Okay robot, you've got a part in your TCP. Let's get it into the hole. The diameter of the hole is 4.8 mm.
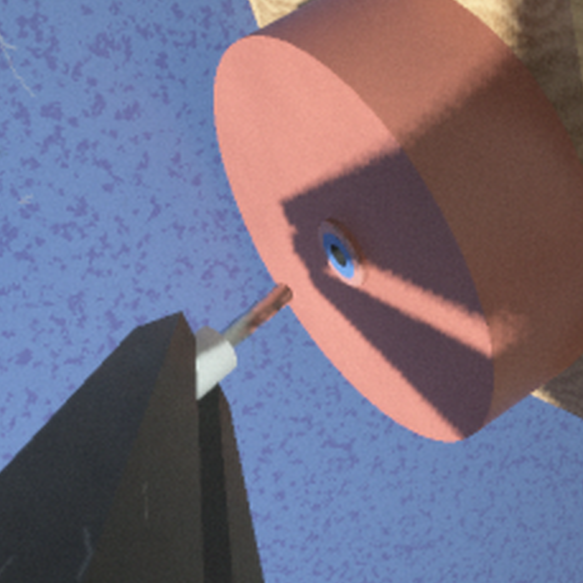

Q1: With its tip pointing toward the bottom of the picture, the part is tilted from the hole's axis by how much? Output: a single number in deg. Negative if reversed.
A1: -7
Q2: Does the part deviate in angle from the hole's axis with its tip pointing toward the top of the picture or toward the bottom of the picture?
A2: up
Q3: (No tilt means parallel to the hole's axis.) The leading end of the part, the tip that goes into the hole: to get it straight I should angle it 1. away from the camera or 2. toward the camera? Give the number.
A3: 2
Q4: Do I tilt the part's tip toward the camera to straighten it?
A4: Yes.
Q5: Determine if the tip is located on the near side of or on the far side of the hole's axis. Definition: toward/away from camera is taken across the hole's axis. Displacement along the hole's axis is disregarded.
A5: near side
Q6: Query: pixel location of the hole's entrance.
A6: (338, 255)
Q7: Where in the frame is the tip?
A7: (286, 290)
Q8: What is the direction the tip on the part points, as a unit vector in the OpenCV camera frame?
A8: [0.68, -0.60, 0.42]
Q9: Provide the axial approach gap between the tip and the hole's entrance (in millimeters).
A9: 12.8 mm
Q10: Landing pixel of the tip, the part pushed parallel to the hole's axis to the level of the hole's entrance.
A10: (343, 255)
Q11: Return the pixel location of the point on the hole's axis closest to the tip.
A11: (282, 290)
